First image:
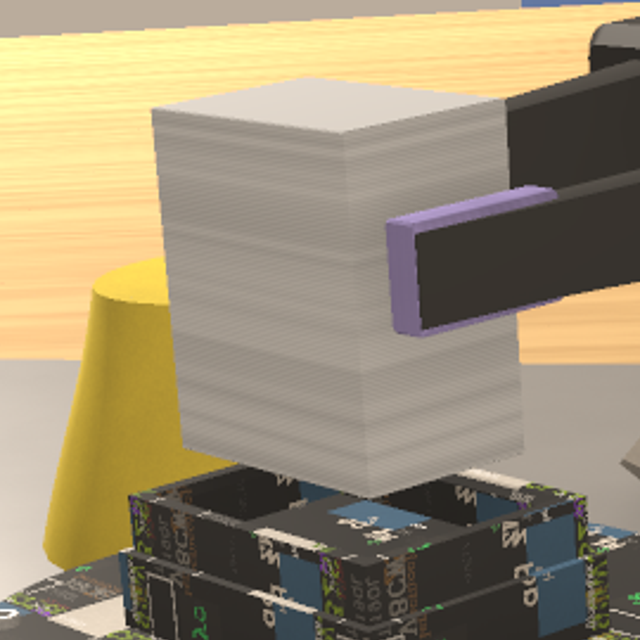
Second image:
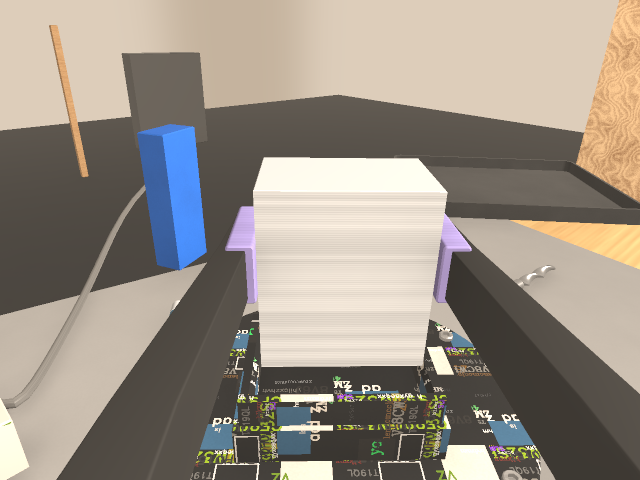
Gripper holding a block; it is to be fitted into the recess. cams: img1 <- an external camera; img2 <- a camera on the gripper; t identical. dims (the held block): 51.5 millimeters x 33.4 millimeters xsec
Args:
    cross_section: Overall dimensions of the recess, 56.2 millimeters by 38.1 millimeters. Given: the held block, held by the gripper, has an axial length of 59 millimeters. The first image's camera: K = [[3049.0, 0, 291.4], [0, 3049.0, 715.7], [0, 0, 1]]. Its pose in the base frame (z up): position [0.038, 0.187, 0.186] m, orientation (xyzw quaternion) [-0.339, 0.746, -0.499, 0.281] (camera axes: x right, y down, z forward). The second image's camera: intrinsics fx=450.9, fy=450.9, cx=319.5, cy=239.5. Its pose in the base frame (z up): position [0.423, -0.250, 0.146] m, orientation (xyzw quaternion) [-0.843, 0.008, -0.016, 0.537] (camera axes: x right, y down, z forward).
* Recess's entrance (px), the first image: [352, 495]
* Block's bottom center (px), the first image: [350, 451]
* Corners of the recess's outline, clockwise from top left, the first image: [166, 493], [336, 444], [545, 497], [369, 553]
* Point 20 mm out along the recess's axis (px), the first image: [343, 381]
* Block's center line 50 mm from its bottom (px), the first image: [328, 157]
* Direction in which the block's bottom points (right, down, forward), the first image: [0.08, 0.94, 0.34]
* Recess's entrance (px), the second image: [337, 351]
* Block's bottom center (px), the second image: [338, 334]
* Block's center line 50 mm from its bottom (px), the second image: [344, 201]
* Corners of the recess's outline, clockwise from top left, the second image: [264, 321], [404, 320], [428, 389], [254, 390]
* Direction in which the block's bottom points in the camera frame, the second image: [-0.02, 0.91, 0.42]
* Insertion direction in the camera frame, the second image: [-0.02, 0.91, 0.42]
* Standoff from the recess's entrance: 7.8 mm
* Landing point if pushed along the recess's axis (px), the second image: [338, 352]
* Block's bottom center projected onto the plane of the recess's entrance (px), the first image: [353, 495]
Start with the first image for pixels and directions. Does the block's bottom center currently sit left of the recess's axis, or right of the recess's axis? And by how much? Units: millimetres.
Right, 0.3 mm
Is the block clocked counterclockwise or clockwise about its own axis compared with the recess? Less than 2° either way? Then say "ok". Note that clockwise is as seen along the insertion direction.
ok
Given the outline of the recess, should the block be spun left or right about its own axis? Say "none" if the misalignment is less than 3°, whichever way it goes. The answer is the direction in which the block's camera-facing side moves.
none
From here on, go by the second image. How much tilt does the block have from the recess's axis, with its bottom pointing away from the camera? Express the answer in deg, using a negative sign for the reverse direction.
0
